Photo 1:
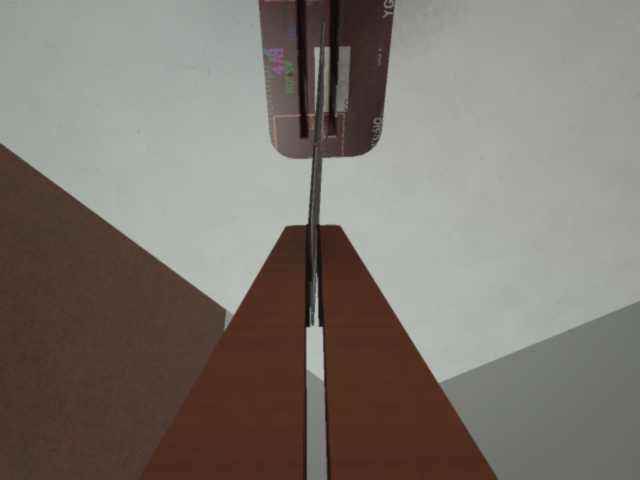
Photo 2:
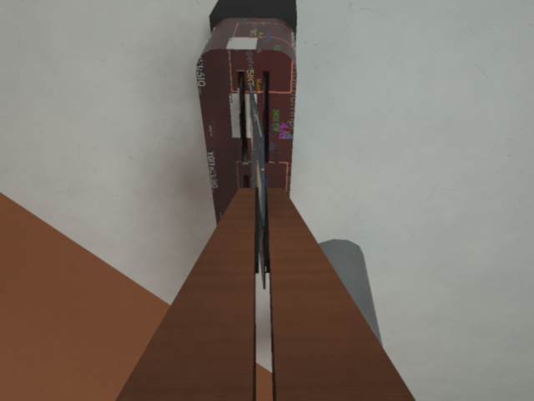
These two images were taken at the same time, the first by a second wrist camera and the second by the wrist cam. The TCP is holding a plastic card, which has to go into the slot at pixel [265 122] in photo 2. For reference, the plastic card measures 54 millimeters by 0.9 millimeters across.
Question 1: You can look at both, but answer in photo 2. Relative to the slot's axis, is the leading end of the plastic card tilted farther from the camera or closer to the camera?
farther
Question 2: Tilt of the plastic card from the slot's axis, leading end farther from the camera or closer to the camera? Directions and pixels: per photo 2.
farther
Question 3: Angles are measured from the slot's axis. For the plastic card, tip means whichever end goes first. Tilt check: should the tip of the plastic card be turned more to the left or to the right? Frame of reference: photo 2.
right
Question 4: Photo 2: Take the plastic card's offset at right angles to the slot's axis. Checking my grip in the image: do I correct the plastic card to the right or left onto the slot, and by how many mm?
Right, 6.9 mm
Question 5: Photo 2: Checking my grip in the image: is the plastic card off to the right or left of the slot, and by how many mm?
Left, 6.9 mm
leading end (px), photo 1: (322, 87)
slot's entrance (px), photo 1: (302, 74)
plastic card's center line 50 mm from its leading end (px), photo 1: (317, 183)
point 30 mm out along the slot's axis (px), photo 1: (307, 103)
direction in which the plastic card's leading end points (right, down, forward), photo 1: [0.04, -0.81, 0.58]
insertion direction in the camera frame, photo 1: [-0.09, -0.64, 0.76]
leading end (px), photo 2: (251, 135)
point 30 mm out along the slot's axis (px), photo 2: (263, 153)
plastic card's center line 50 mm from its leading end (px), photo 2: (256, 174)
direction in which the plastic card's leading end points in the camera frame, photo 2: [-0.08, -0.47, 0.88]
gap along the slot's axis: 1.44 cm
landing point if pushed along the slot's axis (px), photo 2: (253, 121)
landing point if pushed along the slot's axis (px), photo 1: (319, 74)
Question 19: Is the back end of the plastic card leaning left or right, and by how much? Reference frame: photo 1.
Left, 10°
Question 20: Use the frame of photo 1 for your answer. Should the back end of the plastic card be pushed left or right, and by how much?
Right, 10°
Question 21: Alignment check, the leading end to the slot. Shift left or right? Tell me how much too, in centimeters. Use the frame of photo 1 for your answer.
left, 0.67 cm
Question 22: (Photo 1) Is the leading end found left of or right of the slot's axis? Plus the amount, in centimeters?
right, 0.67 cm
